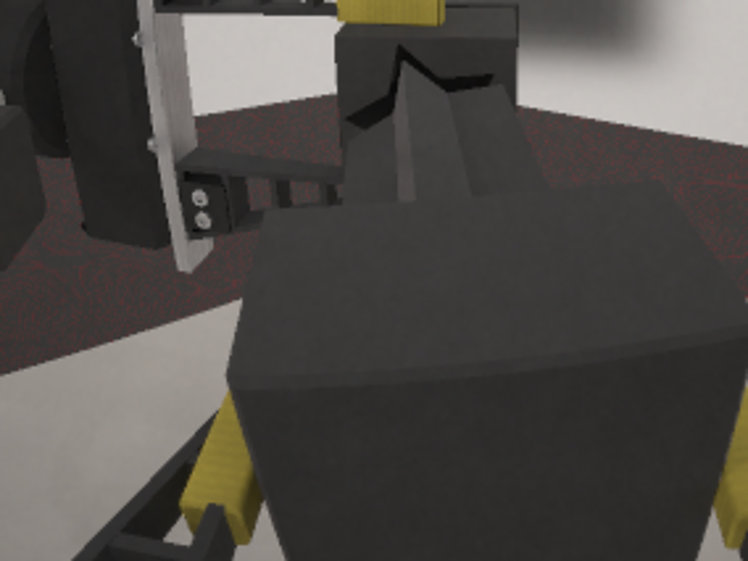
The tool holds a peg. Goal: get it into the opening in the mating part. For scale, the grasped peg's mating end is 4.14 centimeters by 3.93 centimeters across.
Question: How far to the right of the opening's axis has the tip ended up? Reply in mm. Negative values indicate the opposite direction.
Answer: +3
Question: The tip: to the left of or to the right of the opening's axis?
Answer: right
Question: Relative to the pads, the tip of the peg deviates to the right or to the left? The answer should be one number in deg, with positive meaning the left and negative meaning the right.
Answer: +8
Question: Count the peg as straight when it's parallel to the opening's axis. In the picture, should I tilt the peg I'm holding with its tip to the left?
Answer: No
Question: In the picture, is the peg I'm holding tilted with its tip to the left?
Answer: Yes
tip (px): [434, 136]
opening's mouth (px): [426, 120]
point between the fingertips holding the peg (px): [489, 392]
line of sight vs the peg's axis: 24°
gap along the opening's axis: 8 mm
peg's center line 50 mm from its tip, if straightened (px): [415, 236]
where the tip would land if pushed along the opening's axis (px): [436, 124]
